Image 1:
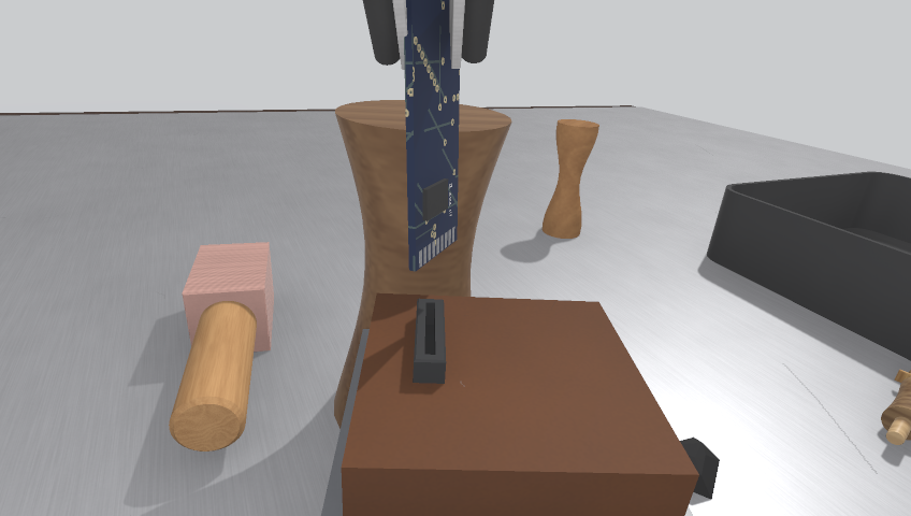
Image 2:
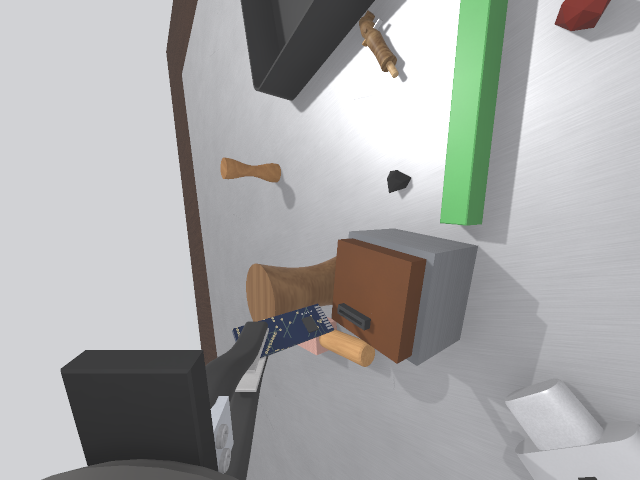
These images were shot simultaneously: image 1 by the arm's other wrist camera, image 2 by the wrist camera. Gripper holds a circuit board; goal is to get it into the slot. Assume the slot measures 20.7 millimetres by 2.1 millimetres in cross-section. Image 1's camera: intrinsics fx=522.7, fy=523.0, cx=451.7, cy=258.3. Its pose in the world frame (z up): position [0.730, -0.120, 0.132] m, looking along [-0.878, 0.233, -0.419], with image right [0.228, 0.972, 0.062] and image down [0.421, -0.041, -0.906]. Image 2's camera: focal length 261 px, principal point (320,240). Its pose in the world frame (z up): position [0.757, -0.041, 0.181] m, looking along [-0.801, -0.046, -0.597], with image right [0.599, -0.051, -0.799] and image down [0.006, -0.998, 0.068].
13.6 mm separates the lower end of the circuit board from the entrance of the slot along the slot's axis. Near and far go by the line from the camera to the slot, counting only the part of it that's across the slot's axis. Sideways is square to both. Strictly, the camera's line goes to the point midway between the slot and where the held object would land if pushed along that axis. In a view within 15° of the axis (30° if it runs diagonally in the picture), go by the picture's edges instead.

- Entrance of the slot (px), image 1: (430,326)
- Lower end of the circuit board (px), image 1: (434,254)
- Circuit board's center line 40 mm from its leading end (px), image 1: (434,58)
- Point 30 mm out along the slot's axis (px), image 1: (437,193)
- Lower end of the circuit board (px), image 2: (325,316)
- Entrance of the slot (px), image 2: (349,316)
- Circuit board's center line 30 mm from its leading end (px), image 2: (282,331)
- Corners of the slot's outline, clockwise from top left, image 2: (339,308), (361,322), (361,325), (339,311)
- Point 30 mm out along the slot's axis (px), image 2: (311,329)
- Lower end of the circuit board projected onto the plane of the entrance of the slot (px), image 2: (342,311)
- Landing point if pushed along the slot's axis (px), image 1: (431,308)
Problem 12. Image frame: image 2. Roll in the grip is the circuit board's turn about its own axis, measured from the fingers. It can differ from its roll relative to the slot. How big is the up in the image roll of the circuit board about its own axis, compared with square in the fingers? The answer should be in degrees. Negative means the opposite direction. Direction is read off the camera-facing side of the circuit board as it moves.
-27
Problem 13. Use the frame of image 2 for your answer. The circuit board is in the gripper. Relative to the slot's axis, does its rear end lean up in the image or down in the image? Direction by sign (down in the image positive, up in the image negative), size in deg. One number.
1
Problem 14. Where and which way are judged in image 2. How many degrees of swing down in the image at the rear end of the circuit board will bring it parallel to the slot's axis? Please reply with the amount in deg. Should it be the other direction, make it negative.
-1
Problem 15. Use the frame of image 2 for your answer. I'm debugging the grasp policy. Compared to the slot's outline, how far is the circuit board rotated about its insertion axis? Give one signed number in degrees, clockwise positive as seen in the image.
27°
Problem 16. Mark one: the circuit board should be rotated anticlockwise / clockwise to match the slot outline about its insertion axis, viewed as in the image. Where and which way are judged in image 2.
anticlockwise
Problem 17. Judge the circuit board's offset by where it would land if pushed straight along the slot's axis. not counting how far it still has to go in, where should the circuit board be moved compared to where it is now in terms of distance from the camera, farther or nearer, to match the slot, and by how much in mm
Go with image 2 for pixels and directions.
nearer, 6 mm
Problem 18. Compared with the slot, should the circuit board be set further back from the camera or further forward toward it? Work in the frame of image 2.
Further forward
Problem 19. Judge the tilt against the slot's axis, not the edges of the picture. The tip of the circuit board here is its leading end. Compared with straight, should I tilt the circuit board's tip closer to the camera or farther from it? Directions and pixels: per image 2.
Farther from the camera.
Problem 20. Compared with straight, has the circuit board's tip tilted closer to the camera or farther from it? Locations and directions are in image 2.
Closer to the camera.
